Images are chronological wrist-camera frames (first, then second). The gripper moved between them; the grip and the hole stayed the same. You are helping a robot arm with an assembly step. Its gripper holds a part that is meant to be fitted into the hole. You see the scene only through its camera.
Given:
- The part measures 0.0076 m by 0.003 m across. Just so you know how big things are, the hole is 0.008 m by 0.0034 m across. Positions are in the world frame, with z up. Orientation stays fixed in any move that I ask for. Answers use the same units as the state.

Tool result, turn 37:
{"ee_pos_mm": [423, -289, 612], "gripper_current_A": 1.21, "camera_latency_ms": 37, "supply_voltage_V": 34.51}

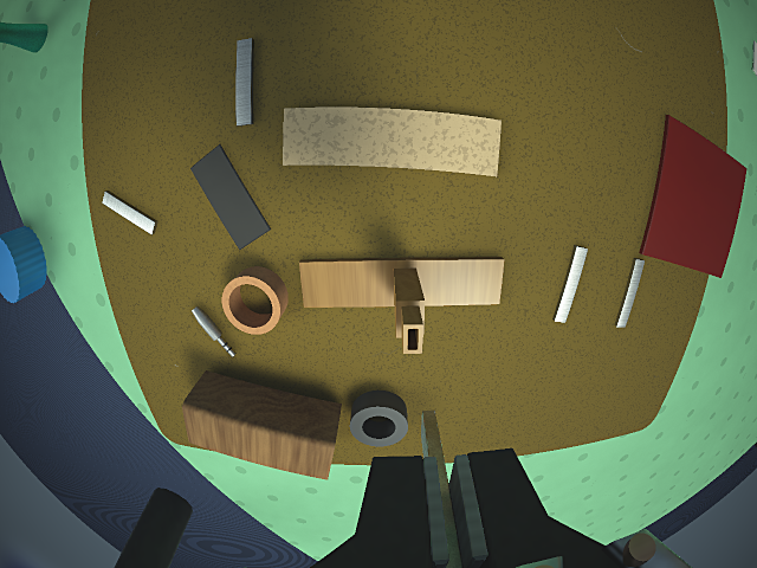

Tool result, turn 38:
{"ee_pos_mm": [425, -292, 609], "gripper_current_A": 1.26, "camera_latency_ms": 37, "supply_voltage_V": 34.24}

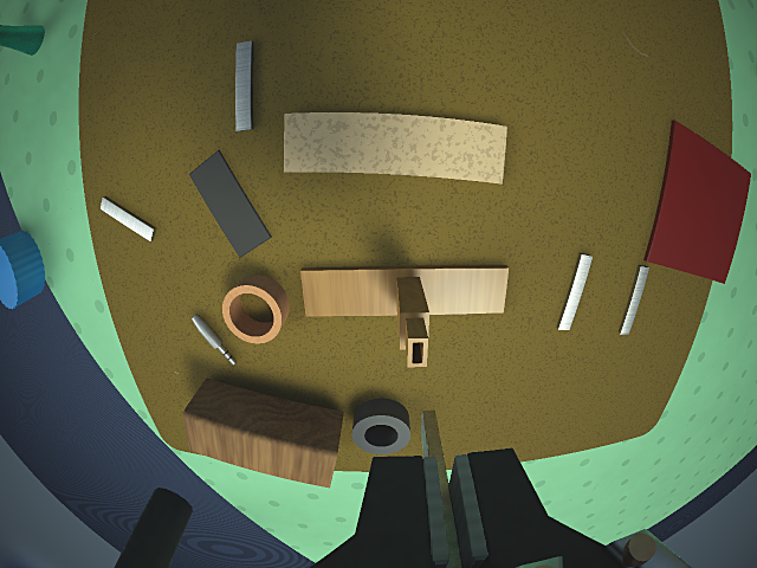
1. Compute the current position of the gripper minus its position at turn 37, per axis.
[2, -3, -3]
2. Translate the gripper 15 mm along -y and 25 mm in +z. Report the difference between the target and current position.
[0, -15, 25]
